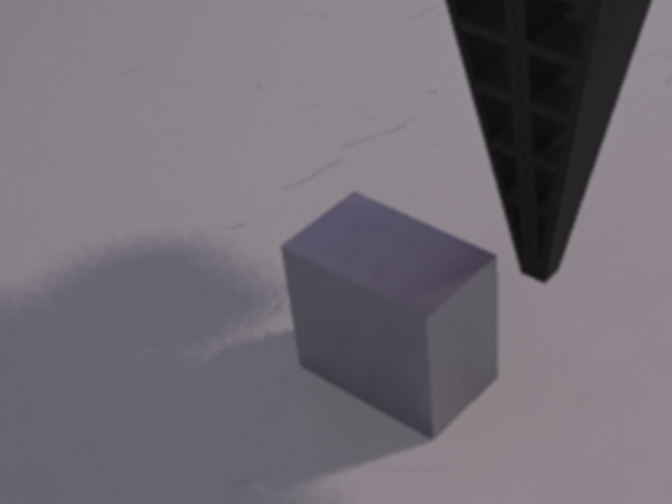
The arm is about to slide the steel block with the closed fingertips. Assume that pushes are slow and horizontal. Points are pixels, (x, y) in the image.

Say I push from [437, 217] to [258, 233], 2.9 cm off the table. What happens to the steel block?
It slides, and turns counterclockwise by about 20° (seen from above).
